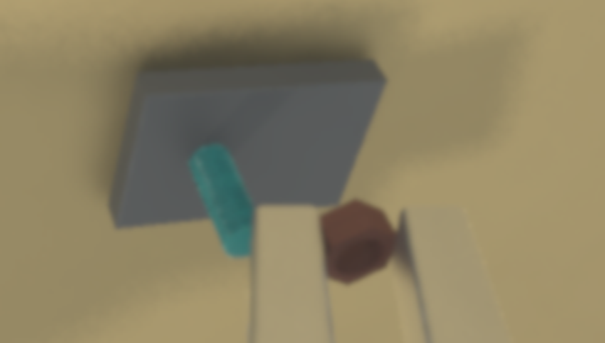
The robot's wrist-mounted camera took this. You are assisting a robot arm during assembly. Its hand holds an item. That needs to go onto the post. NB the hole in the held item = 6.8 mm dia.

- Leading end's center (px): [343, 226]
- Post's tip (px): [245, 244]
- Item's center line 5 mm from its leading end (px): [359, 256]
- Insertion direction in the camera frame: [-0.29, -0.60, 0.74]
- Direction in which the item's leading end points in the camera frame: [-0.29, -0.60, 0.74]
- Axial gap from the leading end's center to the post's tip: 1.3 mm
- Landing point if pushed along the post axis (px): [339, 218]
